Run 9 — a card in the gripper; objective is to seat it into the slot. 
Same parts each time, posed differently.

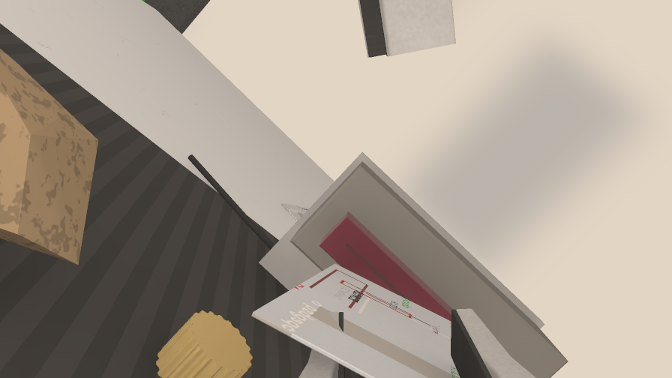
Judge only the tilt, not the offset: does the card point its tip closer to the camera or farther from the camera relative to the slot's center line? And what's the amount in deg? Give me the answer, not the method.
10 deg farther
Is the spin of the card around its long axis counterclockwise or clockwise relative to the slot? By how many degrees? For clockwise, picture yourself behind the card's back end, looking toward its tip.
19 deg counterclockwise
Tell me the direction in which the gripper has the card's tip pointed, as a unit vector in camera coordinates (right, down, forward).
[0.18, 0.05, 0.98]
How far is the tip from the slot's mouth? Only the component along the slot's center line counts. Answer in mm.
5 mm

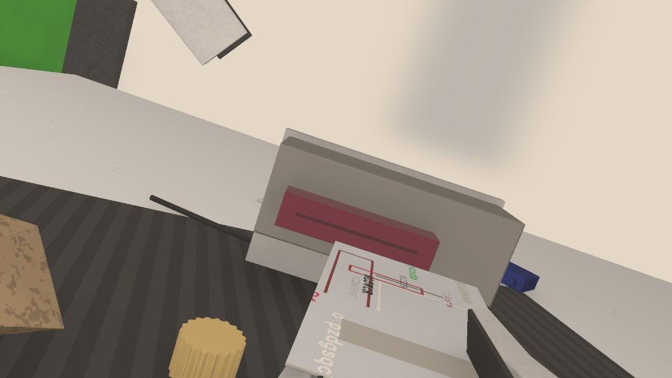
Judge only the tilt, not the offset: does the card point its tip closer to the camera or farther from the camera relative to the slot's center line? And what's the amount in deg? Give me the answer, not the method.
3 deg farther
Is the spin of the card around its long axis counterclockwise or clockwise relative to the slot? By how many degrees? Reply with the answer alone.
1 deg counterclockwise
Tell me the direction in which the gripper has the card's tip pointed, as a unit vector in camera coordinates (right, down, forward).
[0.10, -0.16, 0.98]
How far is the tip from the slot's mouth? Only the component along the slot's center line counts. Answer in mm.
26 mm

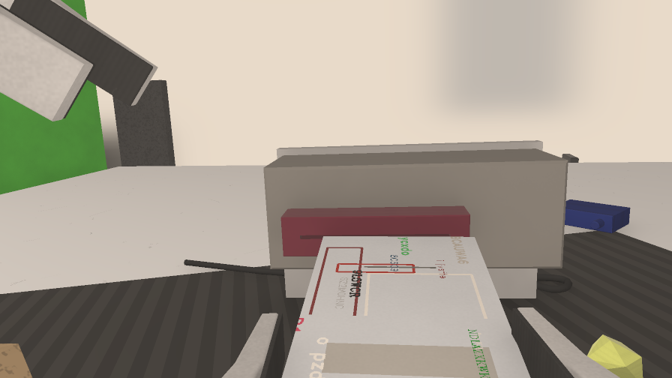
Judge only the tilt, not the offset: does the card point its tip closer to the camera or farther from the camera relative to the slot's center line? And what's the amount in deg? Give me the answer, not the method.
8 deg closer
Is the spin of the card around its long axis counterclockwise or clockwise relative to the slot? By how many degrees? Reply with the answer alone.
1 deg clockwise
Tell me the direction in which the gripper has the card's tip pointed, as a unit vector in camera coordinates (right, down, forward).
[0.10, -0.34, 0.94]
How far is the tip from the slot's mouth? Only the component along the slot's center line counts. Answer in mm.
1 mm
